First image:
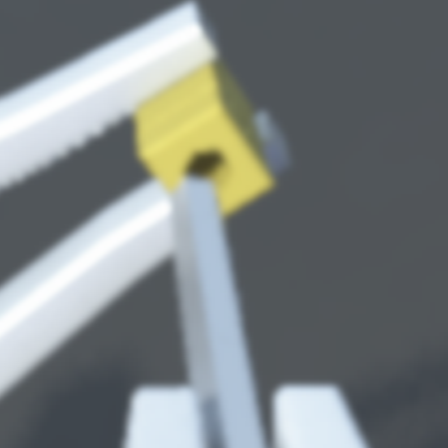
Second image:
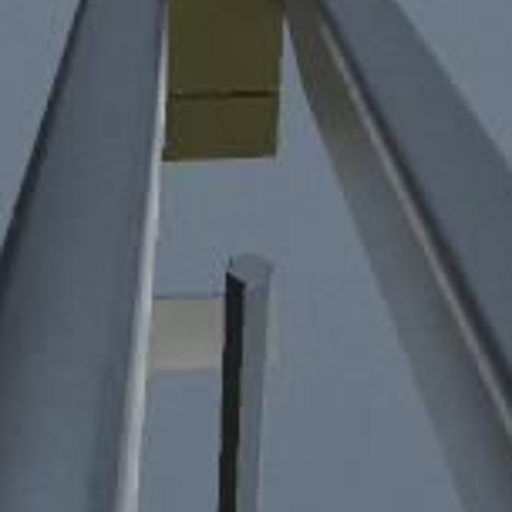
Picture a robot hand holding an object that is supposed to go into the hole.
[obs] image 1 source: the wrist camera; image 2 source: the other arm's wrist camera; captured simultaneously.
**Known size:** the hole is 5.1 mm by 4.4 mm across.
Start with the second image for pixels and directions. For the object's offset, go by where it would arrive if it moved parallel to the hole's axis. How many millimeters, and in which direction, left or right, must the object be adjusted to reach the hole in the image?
4 mm, left
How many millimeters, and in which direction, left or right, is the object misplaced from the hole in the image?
4 mm, right
